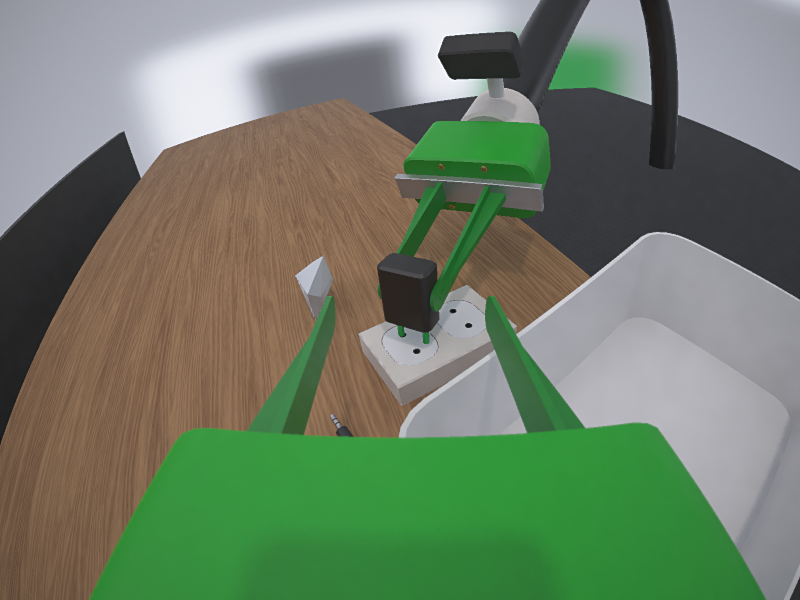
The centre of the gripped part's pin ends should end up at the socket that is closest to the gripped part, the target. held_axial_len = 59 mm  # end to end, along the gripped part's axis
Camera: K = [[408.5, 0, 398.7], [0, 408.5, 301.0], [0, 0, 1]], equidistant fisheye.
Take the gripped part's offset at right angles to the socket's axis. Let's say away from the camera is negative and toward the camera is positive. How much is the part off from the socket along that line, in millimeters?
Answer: -3 mm

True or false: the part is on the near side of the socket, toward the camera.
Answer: False

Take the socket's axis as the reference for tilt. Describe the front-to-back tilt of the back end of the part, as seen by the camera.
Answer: Leaning away from the camera

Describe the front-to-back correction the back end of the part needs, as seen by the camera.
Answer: Leaning toward the camera

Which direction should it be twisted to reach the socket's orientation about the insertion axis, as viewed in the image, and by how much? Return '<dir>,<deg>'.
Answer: clockwise,31.4

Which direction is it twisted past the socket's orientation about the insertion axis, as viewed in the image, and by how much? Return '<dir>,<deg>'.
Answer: counterclockwise,31.4

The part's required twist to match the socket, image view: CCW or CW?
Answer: CW

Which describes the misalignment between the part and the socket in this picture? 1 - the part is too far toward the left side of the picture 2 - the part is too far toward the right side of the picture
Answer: 2

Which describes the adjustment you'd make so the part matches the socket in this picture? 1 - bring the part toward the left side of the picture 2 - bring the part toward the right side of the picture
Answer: 1
